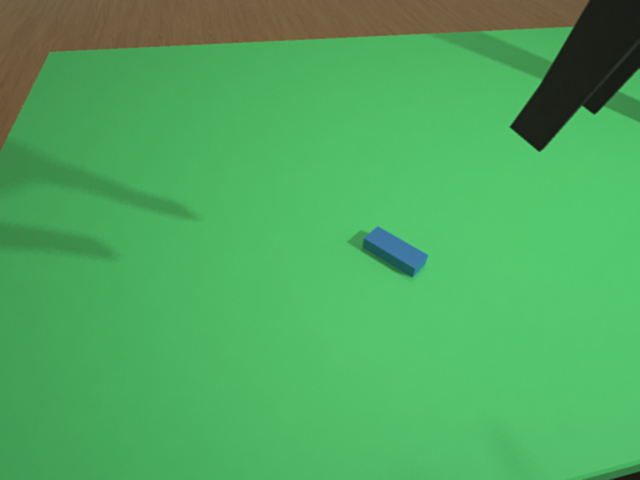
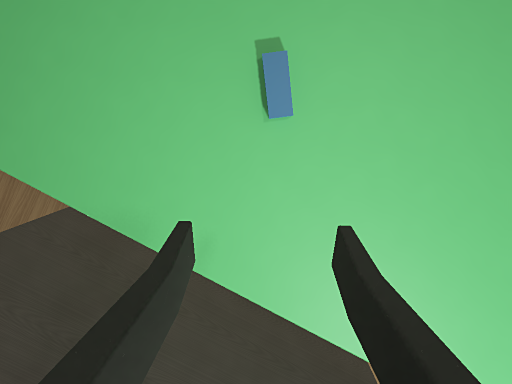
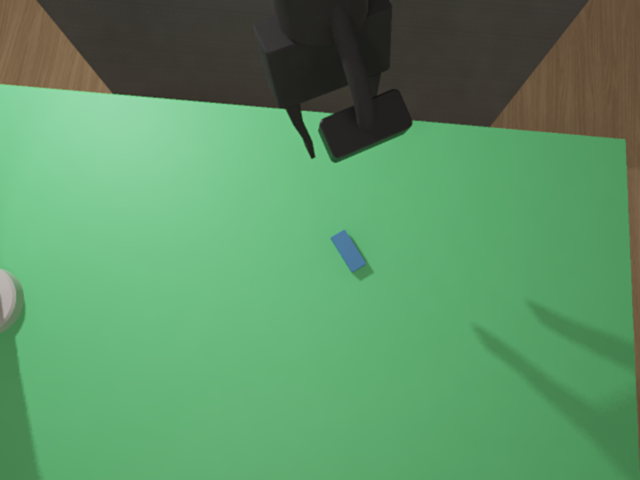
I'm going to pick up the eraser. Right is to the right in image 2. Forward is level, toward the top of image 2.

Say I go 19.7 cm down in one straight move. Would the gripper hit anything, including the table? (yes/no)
yes
